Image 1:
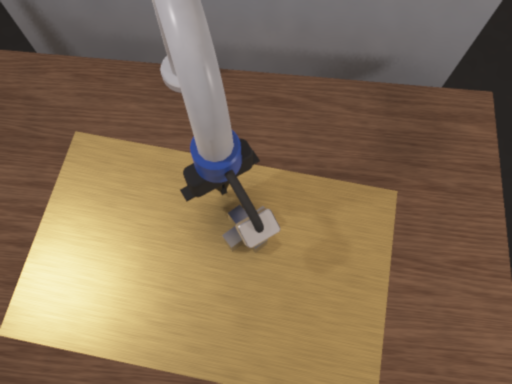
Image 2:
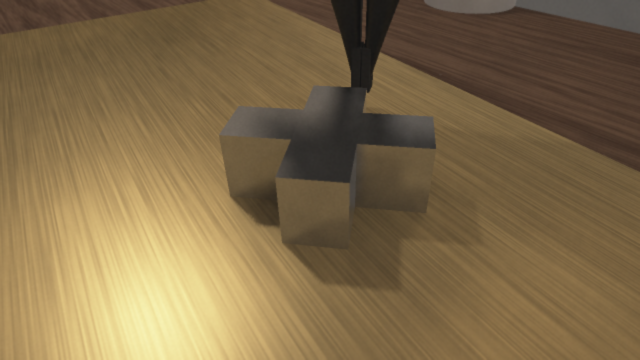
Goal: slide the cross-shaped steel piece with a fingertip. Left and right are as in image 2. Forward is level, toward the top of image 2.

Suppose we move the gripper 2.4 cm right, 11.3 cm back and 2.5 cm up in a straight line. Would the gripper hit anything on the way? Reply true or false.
true
